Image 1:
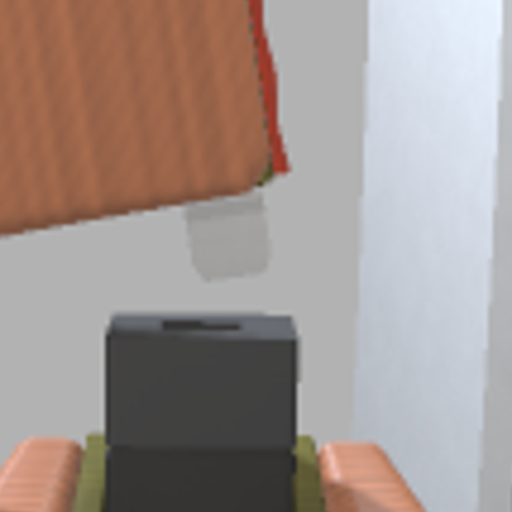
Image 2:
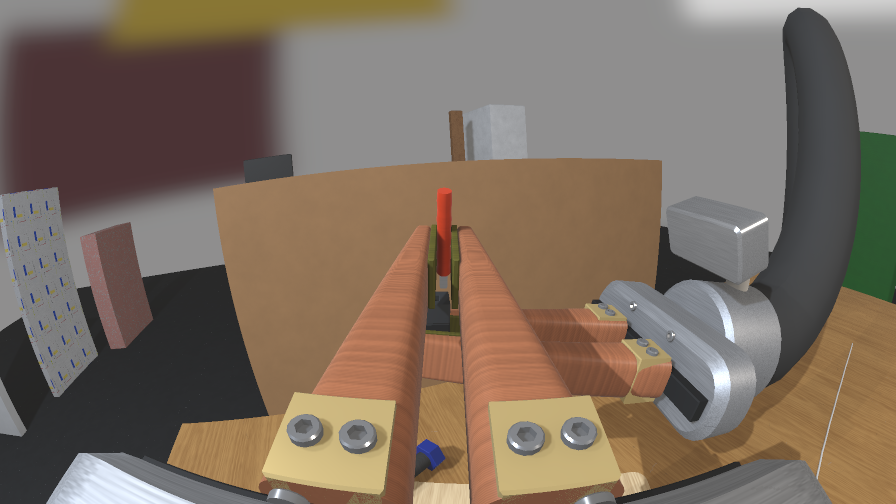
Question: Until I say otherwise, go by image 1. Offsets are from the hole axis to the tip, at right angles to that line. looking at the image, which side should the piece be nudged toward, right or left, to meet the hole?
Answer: left
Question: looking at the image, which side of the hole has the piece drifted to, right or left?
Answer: right
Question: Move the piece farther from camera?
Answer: Yes
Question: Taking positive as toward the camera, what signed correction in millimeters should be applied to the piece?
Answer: -3.3 mm
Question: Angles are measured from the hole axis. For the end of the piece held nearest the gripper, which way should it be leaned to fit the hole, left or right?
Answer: right
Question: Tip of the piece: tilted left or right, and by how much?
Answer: Right by 9°
